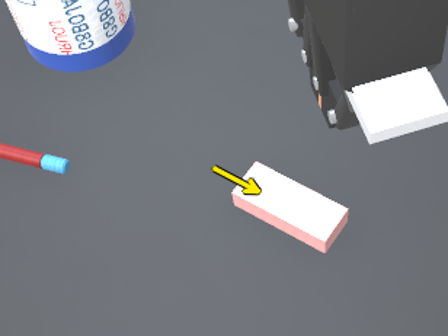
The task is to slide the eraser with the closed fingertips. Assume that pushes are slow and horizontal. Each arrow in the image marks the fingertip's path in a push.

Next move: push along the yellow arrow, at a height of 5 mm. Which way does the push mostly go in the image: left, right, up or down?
right

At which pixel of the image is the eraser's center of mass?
(290, 206)

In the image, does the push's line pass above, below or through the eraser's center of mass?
Through it

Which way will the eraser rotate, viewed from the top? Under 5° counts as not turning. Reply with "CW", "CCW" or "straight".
straight
